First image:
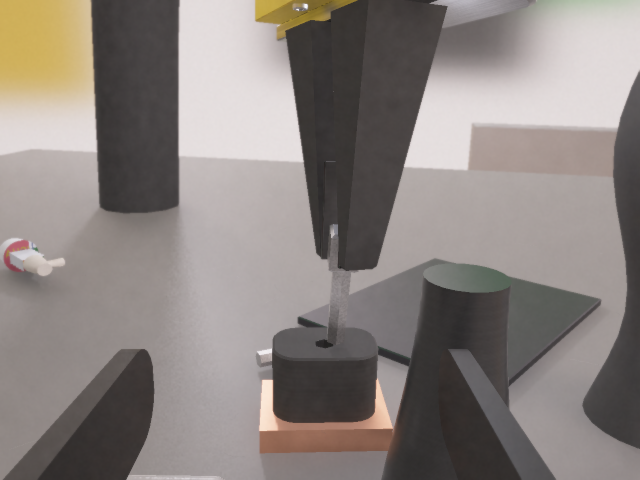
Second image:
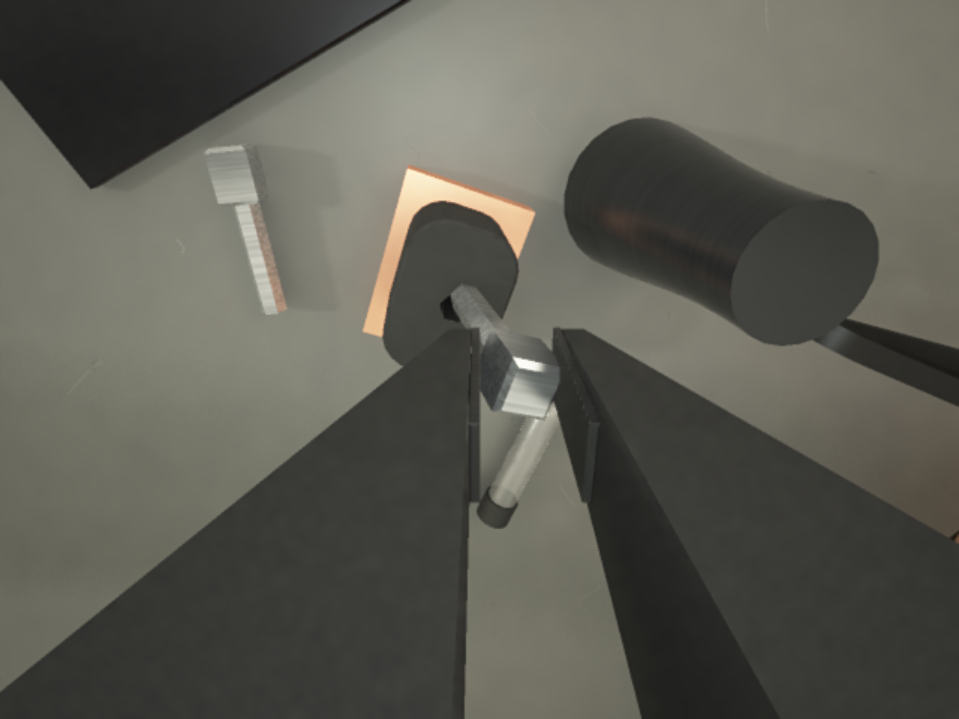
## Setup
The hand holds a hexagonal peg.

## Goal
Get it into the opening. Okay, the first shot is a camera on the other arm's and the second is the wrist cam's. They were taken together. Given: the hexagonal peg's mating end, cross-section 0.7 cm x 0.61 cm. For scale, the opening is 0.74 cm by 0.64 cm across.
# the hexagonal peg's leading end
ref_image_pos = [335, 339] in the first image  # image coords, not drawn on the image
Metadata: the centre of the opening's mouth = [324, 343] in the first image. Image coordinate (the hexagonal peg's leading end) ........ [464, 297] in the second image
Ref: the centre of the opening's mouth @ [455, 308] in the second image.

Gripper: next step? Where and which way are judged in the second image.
Swing the hexagonal peg's back end 10 deg left and 3 deg towards the camera, pivoting on its tip. Move the hexagonal peg 3 mm left and 3 mm away from the camera. Then push it straight in.
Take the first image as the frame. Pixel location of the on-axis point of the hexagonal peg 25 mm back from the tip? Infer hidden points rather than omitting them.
[340, 278]
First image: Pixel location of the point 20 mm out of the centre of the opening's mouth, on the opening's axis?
[325, 291]
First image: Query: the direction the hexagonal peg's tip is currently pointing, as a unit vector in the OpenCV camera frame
[-0.07, 0.89, 0.44]
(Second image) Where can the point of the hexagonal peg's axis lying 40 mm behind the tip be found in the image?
[524, 382]
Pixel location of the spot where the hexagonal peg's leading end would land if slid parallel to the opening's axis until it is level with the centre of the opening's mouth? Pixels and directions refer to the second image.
[464, 294]
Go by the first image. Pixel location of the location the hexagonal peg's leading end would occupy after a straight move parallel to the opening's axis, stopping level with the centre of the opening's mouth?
[335, 344]
